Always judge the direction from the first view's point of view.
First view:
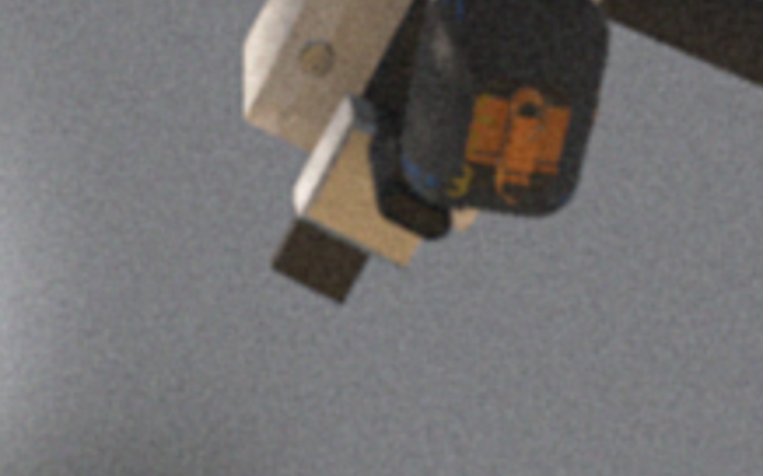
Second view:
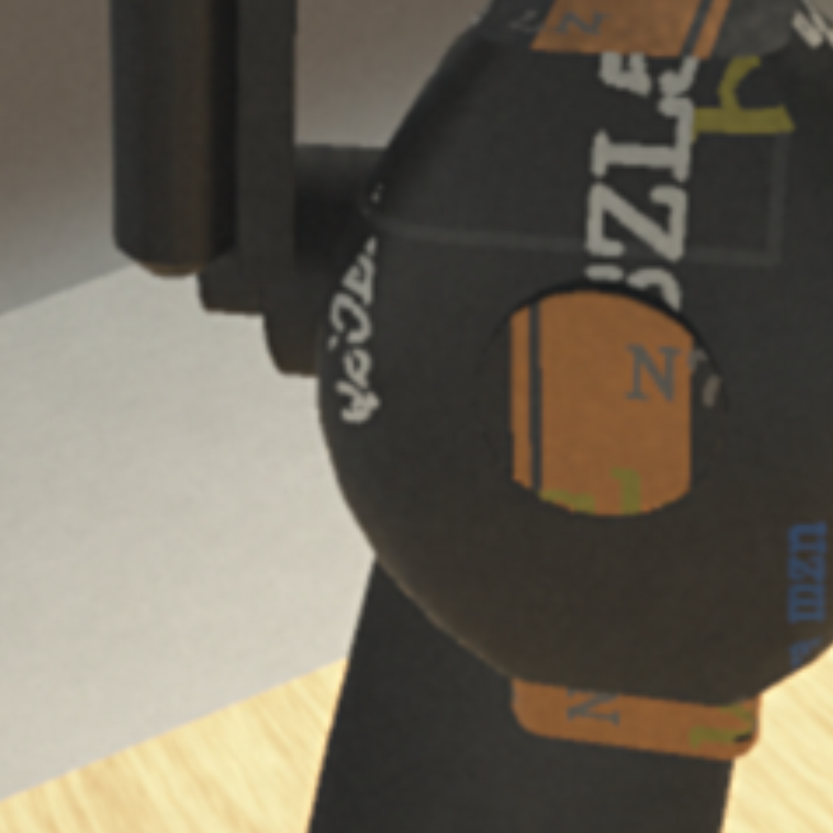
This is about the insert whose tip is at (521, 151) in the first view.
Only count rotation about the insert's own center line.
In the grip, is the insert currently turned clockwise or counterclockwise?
counterclockwise

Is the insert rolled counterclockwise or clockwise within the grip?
counterclockwise

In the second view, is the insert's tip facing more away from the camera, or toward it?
away
